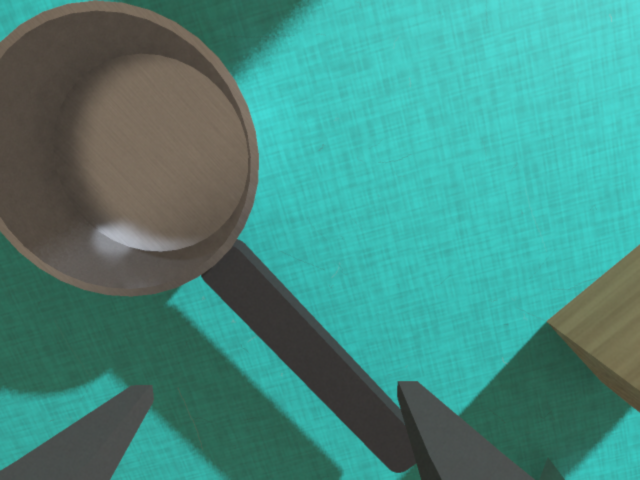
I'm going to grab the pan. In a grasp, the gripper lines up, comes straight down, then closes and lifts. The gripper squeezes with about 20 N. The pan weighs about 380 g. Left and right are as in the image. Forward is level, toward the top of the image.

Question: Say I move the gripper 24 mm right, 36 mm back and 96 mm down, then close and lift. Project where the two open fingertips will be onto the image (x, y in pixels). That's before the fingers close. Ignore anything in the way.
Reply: [284, 345] and [406, 343]

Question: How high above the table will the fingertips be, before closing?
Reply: 34 mm

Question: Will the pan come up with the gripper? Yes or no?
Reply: No

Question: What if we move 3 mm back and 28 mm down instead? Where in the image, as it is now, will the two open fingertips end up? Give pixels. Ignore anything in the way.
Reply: [188, 348] and [379, 345]

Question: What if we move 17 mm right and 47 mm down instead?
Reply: [251, 314] and [418, 312]
